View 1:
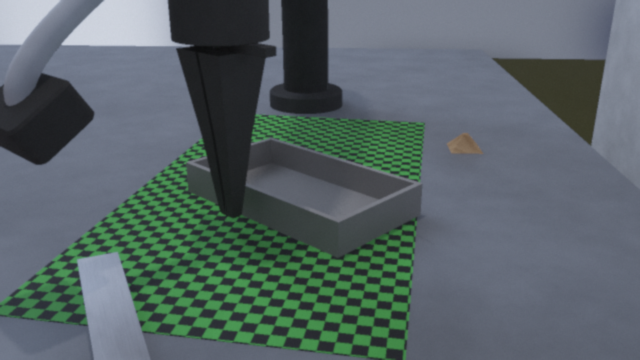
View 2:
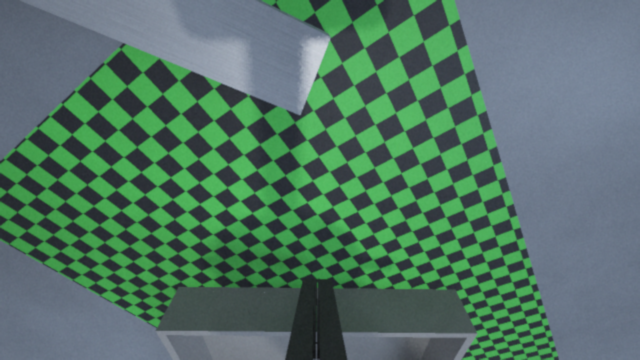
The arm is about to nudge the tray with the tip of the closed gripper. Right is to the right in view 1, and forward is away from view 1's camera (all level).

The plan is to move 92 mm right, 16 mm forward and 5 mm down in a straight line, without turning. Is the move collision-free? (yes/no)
no
